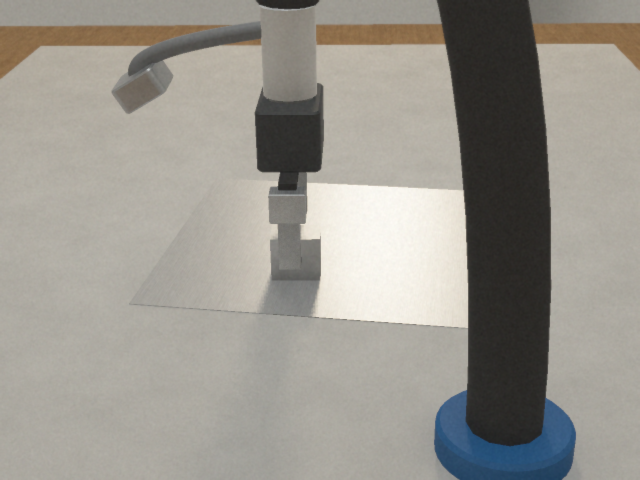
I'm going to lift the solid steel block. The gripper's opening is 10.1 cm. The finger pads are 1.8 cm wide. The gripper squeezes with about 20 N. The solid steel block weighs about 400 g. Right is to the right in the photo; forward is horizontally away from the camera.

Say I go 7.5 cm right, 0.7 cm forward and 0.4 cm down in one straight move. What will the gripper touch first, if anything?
Nothing
